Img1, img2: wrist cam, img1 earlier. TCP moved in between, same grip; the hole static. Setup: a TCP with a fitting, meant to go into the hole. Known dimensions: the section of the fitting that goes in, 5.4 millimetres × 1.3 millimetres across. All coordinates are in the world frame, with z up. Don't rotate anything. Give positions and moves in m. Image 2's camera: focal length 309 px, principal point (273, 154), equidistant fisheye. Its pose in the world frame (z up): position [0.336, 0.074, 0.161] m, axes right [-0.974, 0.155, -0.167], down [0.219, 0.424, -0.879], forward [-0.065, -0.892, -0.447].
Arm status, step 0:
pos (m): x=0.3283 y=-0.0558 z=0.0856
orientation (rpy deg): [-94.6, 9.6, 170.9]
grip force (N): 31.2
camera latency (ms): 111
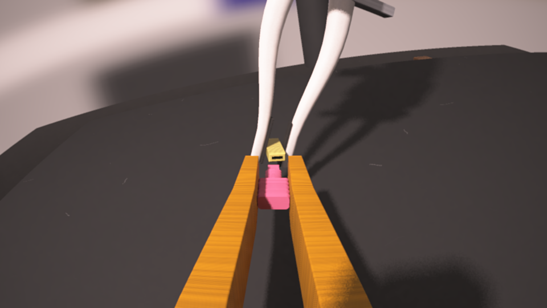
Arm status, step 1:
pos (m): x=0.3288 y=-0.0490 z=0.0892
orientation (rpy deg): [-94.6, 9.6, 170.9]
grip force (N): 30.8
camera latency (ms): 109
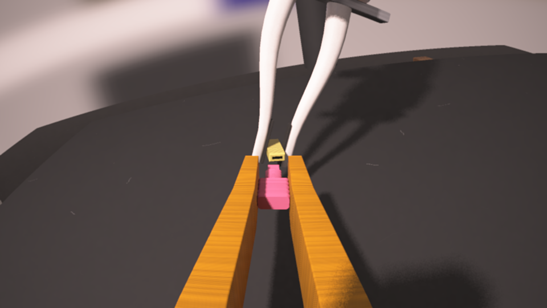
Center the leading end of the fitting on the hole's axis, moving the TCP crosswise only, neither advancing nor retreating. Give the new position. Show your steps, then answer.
Now at x=0.3288 y=-0.0490 z=0.0892
Move by x=-0.0035 y=0.0000 z=-0.0007
x: 0.3288 - 0.0035 = 0.3253
y: -0.0490 + 0.0000 = -0.0490
z: 0.0892 - 0.0007 = 0.0885
So: x=0.3253 y=-0.0490 z=0.0885
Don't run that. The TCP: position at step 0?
x=0.3283 y=-0.0558 z=0.0856
